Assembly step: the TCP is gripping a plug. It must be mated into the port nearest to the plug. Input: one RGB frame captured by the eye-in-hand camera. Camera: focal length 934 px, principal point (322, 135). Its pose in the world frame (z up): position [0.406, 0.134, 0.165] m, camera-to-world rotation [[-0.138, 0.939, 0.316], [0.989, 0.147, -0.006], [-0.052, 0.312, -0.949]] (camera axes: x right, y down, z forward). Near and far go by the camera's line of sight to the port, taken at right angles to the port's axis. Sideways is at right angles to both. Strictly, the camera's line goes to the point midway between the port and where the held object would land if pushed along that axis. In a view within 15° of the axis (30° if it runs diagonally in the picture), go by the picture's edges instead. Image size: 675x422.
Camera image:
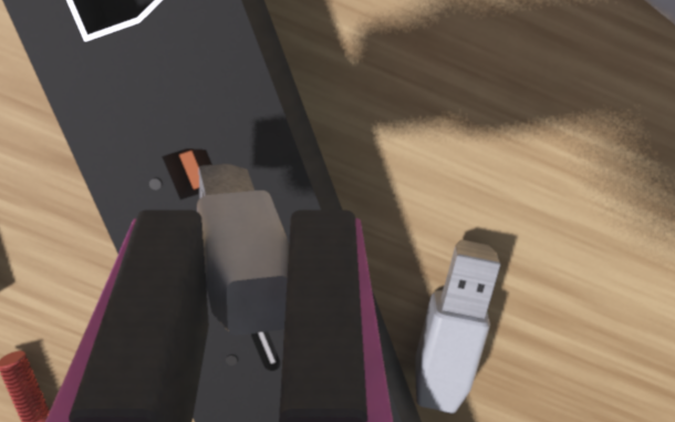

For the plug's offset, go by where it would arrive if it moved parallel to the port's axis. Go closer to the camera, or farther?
Farther.

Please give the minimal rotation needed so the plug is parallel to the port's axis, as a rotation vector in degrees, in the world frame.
[16, -3, 0]

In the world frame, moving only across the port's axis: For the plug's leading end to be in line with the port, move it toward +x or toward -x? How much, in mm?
3 mm +x

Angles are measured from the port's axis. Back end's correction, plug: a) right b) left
b

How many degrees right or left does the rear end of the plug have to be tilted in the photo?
17° left.

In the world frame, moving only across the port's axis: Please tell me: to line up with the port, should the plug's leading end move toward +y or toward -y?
-y

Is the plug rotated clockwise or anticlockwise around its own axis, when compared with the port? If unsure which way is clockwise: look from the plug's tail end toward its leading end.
clockwise

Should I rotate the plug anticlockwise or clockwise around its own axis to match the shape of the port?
anticlockwise

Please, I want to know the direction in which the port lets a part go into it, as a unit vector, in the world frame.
[0.00, 0.00, -1.00]

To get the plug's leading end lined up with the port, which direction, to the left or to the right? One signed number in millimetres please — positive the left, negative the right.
6

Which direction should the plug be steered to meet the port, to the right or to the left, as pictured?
It should be steered to the left.
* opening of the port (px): (191, 171)
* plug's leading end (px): (223, 187)
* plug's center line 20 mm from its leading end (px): (242, 252)
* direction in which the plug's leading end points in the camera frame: [-0.22, -0.39, 0.89]
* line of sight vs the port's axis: 23°
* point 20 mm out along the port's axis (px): (166, 219)
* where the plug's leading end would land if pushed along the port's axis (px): (234, 159)
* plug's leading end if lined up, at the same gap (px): (176, 200)
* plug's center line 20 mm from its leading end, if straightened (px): (200, 242)
